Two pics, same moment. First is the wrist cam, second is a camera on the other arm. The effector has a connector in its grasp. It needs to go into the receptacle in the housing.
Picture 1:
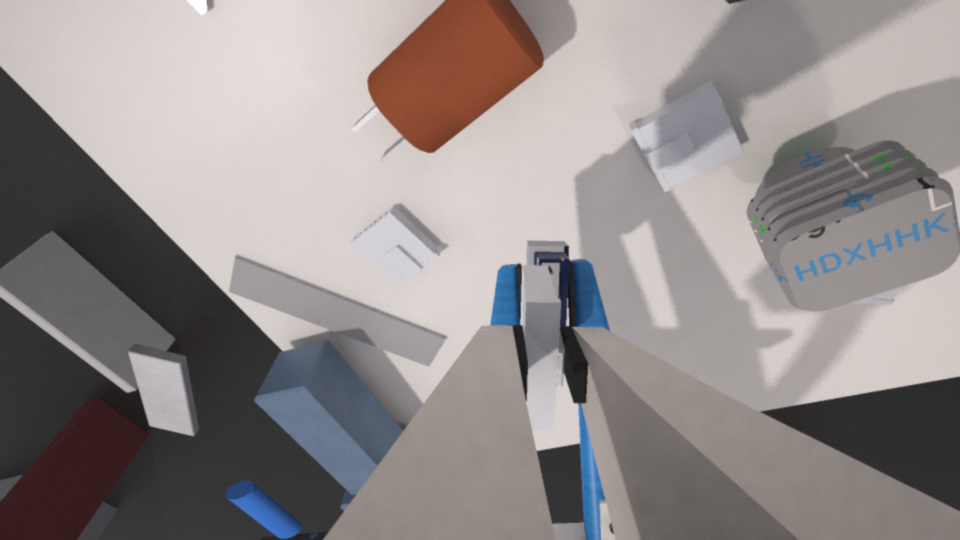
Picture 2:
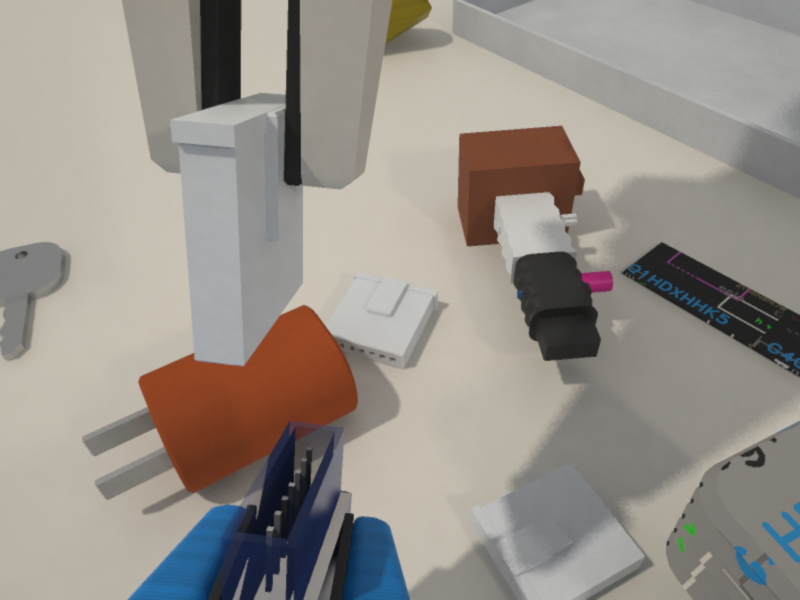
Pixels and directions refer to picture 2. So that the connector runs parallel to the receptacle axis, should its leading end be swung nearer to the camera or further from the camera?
nearer
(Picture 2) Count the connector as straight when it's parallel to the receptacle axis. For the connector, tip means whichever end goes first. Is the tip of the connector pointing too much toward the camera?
No
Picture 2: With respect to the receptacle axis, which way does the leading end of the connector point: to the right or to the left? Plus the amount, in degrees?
right, 2°
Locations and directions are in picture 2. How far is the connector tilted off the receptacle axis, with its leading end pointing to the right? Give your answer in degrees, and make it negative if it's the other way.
2
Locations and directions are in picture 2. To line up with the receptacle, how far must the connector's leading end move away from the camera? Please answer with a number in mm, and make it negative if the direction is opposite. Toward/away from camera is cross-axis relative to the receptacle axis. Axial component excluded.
-5.1
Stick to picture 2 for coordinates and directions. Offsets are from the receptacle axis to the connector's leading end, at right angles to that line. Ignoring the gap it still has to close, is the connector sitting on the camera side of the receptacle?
No
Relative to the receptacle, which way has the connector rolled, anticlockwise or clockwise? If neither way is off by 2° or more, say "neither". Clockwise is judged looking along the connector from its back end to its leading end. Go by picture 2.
neither
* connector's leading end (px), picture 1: [532, 315]
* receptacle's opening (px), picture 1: [551, 308]
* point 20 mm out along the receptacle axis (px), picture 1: [560, 331]
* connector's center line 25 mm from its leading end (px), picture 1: [540, 367]
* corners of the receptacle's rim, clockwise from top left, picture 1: [541, 262], [564, 263], [560, 352], [538, 351]
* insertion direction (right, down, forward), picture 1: [0.05, -0.20, 0.98]
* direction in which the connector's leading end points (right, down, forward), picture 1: [0.06, -0.30, 0.95]
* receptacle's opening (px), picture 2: [292, 474]
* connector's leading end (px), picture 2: [256, 318]
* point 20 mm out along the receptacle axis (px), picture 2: [297, 328]
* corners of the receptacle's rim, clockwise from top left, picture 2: [295, 425], [334, 430], [287, 539], [236, 531]
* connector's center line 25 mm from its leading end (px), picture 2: [249, 111]
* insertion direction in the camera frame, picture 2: [-0.08, 0.95, 0.31]
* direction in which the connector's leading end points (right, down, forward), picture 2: [-0.06, 0.91, 0.40]
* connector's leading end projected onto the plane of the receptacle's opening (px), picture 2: [254, 453]
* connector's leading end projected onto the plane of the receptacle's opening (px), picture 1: [528, 295]
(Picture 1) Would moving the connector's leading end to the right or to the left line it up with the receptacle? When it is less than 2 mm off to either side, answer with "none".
right
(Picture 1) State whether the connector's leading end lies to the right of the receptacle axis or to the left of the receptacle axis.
left
